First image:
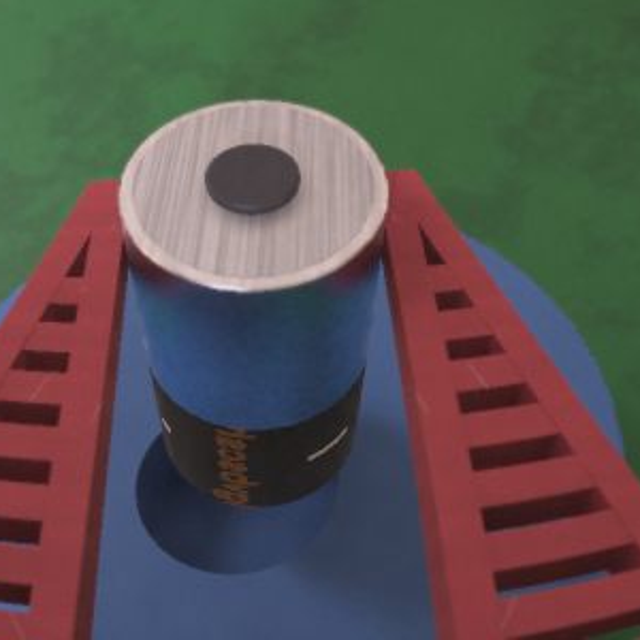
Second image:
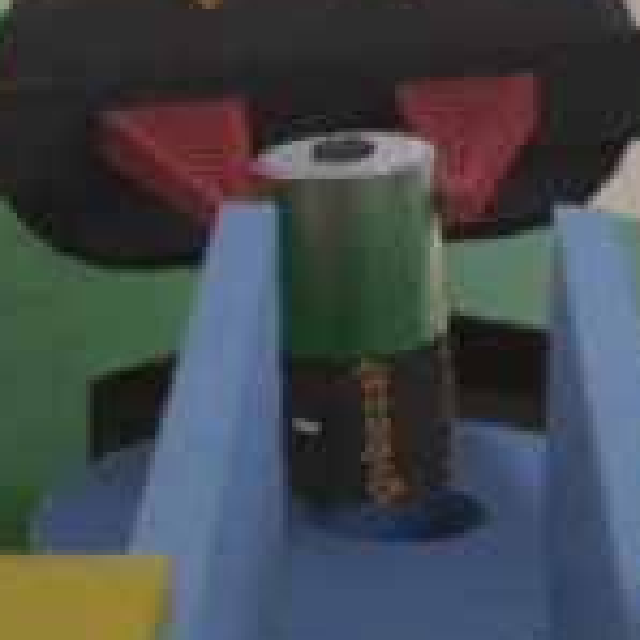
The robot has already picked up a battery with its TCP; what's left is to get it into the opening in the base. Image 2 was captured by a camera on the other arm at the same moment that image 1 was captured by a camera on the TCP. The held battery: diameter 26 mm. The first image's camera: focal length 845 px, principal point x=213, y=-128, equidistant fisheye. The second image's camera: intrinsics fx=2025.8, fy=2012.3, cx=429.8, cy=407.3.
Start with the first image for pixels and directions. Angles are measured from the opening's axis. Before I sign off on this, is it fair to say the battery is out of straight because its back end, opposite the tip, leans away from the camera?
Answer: Yes
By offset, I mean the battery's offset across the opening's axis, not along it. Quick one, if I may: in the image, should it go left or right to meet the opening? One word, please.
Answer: left
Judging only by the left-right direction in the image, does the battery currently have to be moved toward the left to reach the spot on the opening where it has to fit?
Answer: Yes
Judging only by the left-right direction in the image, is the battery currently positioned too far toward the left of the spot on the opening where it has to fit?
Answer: No
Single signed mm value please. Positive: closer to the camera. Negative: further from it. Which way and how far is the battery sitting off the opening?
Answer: -4.2
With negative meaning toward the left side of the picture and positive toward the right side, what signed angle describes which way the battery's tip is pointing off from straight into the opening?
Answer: -7°
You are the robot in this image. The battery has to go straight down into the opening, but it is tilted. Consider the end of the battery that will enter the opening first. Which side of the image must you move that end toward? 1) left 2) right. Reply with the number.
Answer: 2
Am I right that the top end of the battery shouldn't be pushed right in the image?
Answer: Yes
